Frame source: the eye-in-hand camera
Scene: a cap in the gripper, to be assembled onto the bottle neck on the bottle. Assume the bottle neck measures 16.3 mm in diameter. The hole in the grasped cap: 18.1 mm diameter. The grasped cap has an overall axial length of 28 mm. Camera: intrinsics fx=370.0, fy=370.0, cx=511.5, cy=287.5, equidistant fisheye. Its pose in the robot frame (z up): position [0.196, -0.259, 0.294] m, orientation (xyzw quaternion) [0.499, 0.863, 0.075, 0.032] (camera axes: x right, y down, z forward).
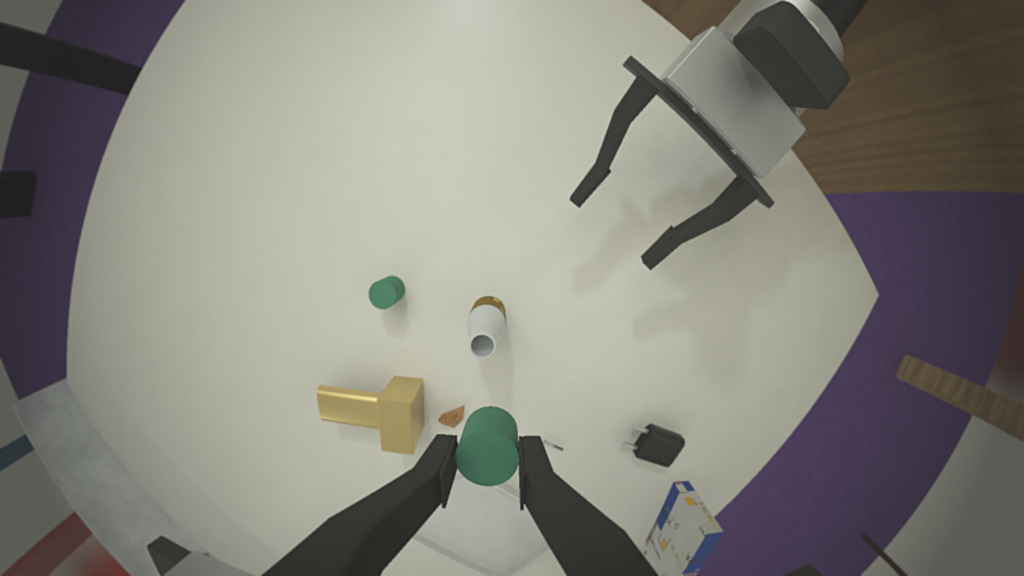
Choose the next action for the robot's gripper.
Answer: Tilt the cap's back end 2° right and 9° farther from the camera, pivoting on its leading end. Move the cap 9 mm left and 14 mm closer to the camera. Then slide it straight on.
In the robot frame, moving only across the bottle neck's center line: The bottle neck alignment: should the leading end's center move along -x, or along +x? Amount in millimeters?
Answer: -x, 10 mm
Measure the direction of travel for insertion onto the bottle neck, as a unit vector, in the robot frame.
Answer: [0.00, 0.00, -1.00]
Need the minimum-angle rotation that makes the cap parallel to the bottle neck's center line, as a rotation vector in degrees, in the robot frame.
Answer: [-6, 8, 0]
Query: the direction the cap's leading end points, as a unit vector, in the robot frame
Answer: [0.13, 0.10, -0.99]
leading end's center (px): [491, 430]
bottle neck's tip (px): [482, 345]
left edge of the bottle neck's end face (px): [468, 344]
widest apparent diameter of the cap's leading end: 53 px
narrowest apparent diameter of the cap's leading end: 48 px
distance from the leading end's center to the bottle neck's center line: 17 mm
